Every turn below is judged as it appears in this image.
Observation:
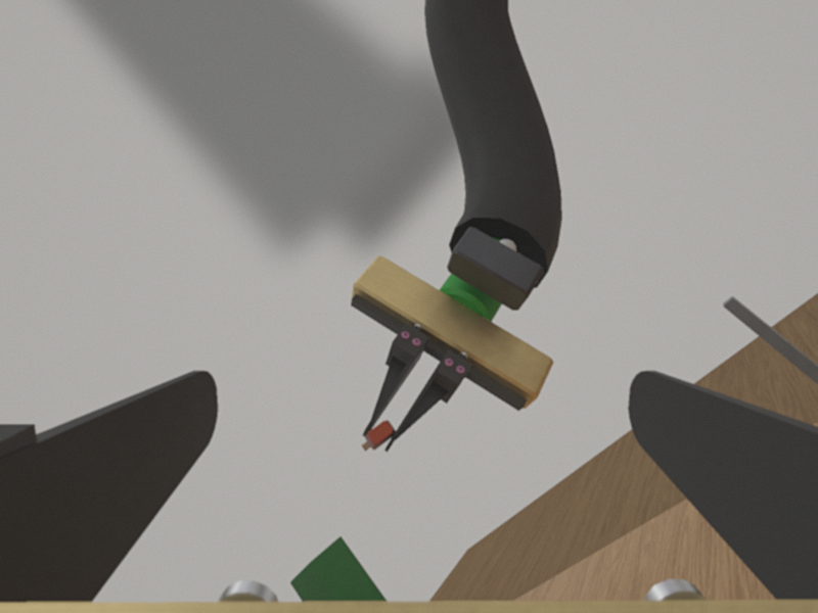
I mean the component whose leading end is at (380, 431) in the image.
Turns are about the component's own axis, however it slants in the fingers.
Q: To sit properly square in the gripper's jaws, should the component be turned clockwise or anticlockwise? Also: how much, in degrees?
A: anticlockwise, 21 degrees
